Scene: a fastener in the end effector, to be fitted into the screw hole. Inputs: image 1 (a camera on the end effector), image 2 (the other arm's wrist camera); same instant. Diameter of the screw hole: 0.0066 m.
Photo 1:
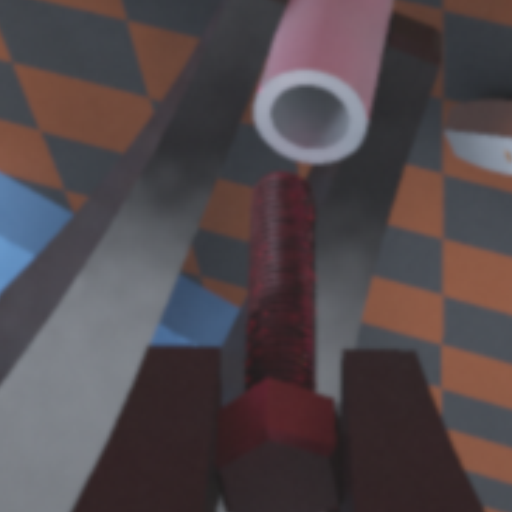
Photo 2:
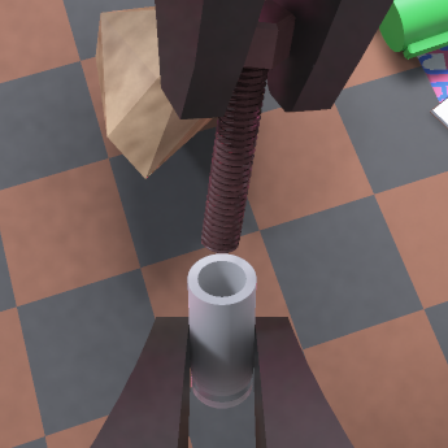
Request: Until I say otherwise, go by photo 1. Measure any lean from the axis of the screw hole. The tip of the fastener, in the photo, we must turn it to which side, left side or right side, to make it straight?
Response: right

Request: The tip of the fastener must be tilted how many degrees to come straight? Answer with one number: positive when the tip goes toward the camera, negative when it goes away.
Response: +6°

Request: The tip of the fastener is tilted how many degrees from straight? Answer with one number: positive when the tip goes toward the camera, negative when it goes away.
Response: -6°

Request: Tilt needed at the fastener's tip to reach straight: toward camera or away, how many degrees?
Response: Toward, 6°

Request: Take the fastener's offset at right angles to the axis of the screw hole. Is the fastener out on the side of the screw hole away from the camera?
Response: Yes
